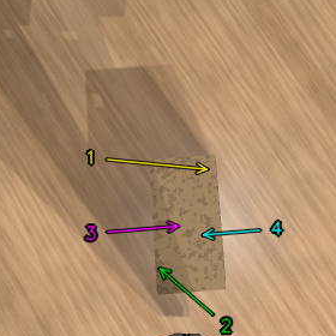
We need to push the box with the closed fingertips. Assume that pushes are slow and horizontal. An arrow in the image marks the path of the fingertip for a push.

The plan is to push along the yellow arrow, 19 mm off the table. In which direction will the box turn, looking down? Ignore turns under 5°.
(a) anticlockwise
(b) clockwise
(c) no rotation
b
